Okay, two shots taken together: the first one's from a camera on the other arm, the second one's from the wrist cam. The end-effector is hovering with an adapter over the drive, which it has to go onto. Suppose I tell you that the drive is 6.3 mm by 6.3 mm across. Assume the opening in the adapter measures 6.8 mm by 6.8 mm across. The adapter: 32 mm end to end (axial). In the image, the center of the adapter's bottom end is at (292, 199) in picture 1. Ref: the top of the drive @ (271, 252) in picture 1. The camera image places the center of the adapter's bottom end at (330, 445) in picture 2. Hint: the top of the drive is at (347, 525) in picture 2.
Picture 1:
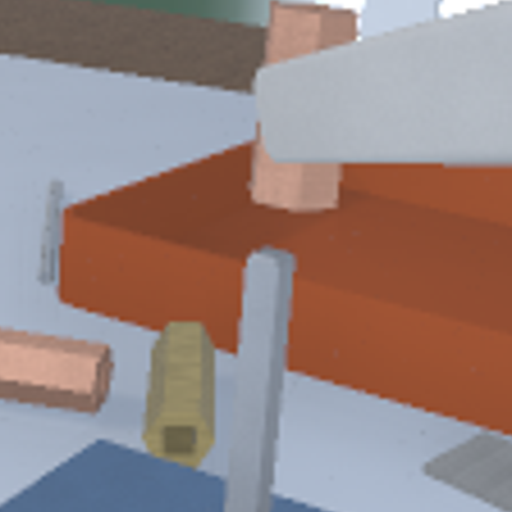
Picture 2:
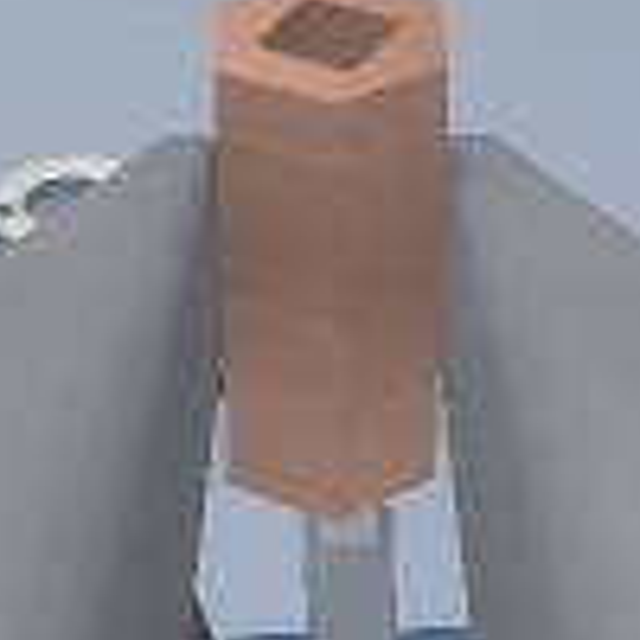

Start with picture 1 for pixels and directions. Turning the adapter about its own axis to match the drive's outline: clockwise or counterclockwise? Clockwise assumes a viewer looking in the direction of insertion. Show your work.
Across its lower end, its midline runs from (255, 202) to (327, 196)
Matched to the drive, that would run from (272, 207) to (311, 191)
So it's rolled about 28° clockwise
Answer: counterclockwise
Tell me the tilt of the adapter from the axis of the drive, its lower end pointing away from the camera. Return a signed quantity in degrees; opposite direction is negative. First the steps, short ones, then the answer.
If it were straight, the adapter would be seen about 73° from end-on
It's seen about 75° from end-on
Its tail end leans 75 - 73 = 2° farther from the camera, so its lower end points closer to the camera
Answer: -2
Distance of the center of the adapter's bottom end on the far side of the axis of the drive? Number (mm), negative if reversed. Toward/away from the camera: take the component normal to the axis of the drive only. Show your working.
Picture 1: lower end at (292, 199), drive at (271, 252)
Picture 2: lower end at (330, 445), drive at (347, 525)
Let g be the gap along the axis, d the offset away from picture 1's camera, and s the offset to the right in picture 1
s ≈ 2.6 mm
In picture 1 it looks 9.0 mm out along the axis: 0.95 g + 0.33 d = 9.0
In picture 2 it looks -0.9 mm across the axis (right is positive): 0.92 d + 0.4 s = -0.9
Solving: g = 10.2 mm, d = -2.1 mm
Answer: -2.1
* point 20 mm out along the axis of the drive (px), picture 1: (281, 138)
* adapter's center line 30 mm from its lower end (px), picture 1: (313, 21)
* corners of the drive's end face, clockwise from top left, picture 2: (311, 501), (383, 498), (385, 549), (311, 552)
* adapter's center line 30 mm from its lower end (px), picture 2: (329, 64)
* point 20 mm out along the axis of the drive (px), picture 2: (335, 300)
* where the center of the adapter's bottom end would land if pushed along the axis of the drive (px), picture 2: (336, 557)
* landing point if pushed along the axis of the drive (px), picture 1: (286, 257)
